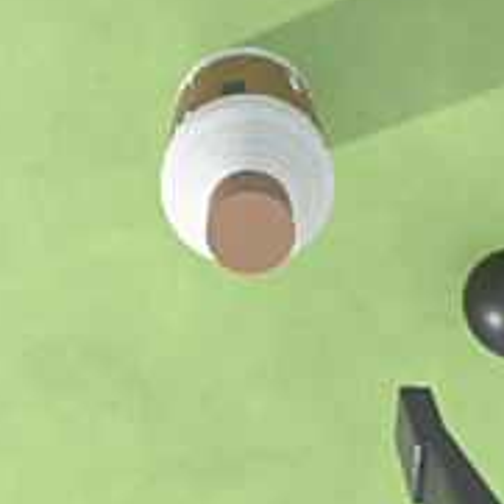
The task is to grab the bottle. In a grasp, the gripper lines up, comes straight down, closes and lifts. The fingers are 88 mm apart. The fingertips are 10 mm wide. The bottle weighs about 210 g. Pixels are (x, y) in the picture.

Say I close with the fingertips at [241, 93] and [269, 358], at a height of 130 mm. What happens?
The fingers miss it, and close on air.
